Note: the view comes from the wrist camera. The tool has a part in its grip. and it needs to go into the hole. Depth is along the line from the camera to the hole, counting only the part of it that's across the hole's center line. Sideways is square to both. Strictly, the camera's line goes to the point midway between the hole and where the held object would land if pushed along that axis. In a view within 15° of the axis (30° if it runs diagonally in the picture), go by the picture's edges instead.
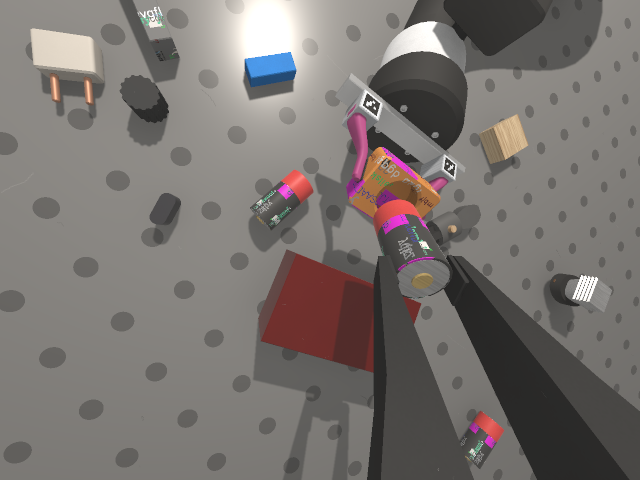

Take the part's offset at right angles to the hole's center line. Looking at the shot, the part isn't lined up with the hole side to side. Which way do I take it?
Right
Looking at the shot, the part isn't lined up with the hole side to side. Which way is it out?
Left
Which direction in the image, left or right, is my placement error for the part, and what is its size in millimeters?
Left, 5.9 mm
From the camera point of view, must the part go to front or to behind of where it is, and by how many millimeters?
To behind, 5.8 mm
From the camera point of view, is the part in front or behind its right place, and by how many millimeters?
In front, 5.8 mm
